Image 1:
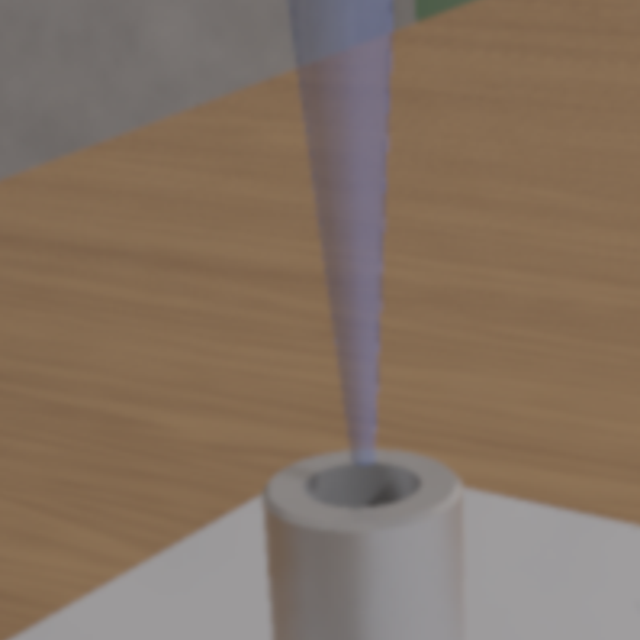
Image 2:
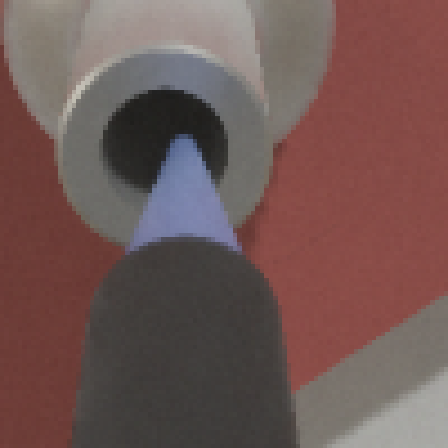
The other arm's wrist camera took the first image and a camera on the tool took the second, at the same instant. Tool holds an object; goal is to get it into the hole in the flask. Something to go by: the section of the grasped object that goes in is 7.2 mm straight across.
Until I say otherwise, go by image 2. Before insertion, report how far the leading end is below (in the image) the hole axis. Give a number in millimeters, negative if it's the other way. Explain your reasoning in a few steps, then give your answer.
Leading end at x=183, y=147, hole at x=164, y=151
Gap along the axis ≈ 2.1 mm
Pushed straight in, it lands at x=183, y=139
Its miss has a component of 11.3 px up in the image
Scale that way ≈ 16.67 px/mm
Offset = 11.3 / 16.67 = 0.7 mm
Answer: -0.7

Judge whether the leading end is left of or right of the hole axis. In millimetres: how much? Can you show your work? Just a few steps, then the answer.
Leading end at x=183, y=147, hole at x=164, y=151
Gap along the axis ≈ 2.1 mm
Pushed straight in, it lands at x=183, y=139
Its miss has a component of 18.8 px right
Scale that way ≈ 16.99 px/mm
Offset = 18.8 / 16.99 = 1.1 mm
Answer: Right, 1.1 mm
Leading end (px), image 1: x=362, y=461
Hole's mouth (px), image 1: x=362, y=484
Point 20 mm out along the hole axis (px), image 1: x=347, y=177
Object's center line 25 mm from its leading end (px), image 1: x=343, y=62
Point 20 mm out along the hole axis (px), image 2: x=162, y=238
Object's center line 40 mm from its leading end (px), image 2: x=184, y=357
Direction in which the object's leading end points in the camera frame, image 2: [-0.04, -0.10, 0.99]
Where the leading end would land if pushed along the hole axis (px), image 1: x=364, y=492

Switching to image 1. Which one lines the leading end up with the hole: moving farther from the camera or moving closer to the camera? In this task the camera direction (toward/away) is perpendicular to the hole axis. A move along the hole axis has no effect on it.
Farther

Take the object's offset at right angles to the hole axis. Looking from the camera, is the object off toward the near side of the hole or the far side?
Near side
